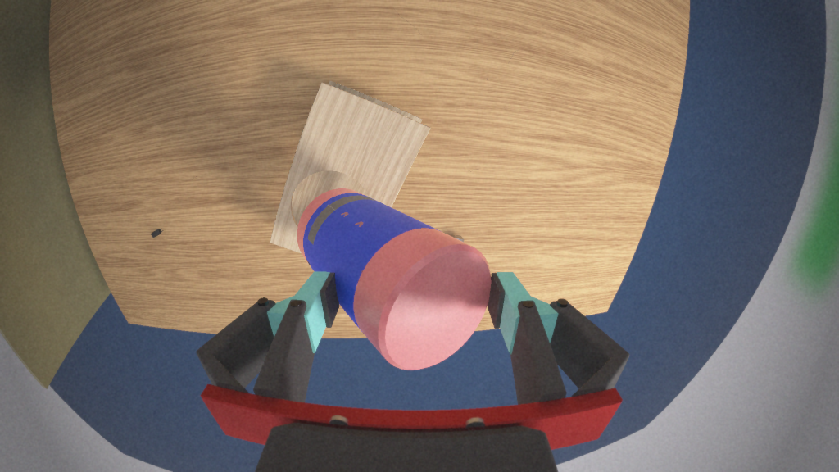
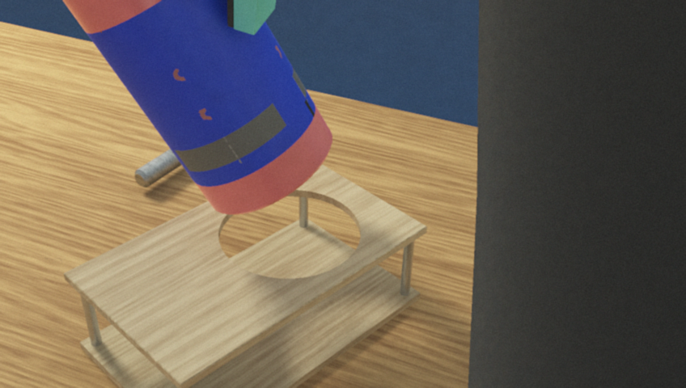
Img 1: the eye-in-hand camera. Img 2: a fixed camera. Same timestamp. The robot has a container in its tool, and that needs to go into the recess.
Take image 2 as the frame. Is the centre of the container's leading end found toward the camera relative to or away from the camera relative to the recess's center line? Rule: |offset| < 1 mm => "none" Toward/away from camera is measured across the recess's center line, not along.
Away
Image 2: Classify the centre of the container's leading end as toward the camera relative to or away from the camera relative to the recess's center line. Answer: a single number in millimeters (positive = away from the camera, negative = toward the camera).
6.6
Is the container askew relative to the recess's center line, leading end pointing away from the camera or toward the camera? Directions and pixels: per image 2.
Toward
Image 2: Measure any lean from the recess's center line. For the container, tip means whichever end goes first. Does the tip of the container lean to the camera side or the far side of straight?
It leans to the camera side, by 6°.
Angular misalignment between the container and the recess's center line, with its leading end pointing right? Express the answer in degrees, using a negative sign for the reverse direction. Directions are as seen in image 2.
28
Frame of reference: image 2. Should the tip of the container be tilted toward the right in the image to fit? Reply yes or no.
no
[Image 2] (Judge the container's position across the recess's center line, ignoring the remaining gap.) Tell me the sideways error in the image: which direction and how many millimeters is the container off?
Left, 6.8 mm
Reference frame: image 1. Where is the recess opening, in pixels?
(330, 209)
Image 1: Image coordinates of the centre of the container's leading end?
(338, 230)
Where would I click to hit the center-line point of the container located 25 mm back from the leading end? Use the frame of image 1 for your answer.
(352, 242)
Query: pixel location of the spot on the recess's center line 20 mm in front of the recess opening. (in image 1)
(327, 221)
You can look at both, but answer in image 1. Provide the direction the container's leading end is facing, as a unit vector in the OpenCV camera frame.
[-0.59, -0.32, 0.75]
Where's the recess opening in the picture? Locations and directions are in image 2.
(290, 231)
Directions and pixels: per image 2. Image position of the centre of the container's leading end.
(273, 170)
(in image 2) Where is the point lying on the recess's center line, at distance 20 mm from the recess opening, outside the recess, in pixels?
(289, 196)
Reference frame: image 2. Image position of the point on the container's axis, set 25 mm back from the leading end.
(244, 126)
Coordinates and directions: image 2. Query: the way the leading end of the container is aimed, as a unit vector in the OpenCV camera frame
[0.46, 0.75, 0.47]
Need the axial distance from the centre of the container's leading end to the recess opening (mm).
29.6
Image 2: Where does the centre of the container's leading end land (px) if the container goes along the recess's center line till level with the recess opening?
(275, 222)
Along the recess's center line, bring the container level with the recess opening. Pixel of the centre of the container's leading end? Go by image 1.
(341, 212)
